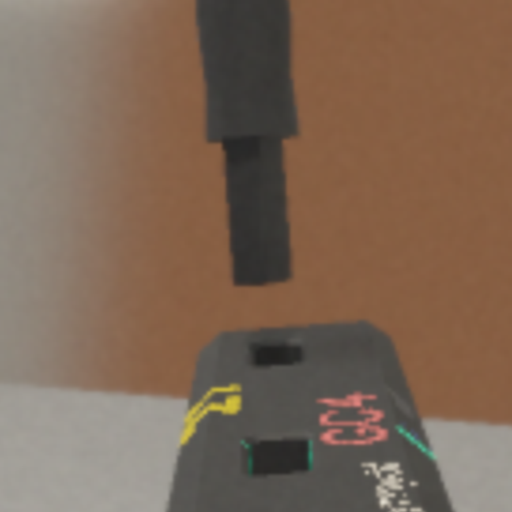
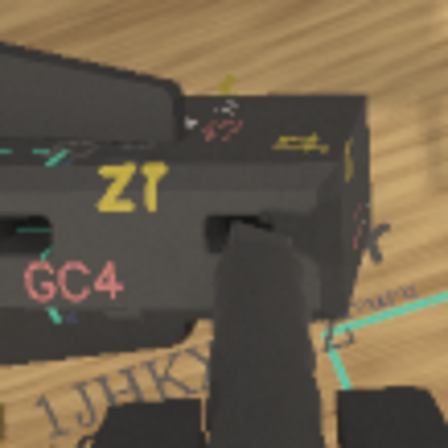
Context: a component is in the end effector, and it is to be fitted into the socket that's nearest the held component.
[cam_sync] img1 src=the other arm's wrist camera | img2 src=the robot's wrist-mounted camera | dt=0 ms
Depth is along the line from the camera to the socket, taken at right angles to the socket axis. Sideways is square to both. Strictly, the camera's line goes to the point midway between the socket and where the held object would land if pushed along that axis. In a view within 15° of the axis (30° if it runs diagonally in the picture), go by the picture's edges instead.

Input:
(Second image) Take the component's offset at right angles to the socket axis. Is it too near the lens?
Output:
Yes
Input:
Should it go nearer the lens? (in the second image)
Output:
No
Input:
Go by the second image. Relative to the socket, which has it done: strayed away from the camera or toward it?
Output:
toward
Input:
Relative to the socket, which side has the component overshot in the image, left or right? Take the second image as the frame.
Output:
Right
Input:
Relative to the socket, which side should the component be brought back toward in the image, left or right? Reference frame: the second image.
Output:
Left
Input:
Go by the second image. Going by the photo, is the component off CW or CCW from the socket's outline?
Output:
It's off 20° CW.
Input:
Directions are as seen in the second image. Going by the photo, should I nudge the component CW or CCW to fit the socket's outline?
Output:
Nudge it 20° CCW.
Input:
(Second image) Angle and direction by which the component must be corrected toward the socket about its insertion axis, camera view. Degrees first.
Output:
20° counterclockwise
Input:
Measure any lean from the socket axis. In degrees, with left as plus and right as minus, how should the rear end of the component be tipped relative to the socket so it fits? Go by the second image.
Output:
+8°
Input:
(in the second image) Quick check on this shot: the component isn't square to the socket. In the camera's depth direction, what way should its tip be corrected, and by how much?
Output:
Toward the camera, 5°
